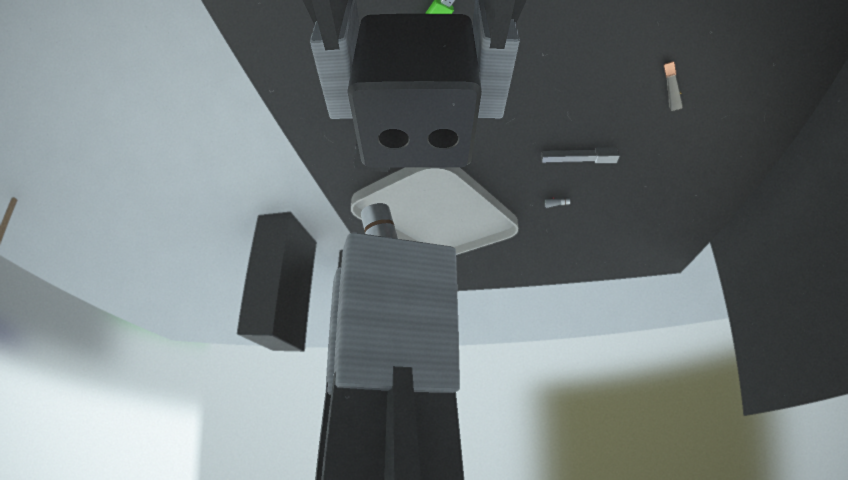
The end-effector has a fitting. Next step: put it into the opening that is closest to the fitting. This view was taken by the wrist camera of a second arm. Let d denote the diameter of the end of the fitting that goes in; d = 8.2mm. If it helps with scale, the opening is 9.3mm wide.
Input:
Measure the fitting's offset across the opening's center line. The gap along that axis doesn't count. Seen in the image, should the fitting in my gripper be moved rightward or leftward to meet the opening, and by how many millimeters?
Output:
Rightward, 4.2 mm
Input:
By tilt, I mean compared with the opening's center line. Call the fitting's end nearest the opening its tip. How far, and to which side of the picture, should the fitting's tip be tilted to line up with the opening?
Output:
16.3° to the right
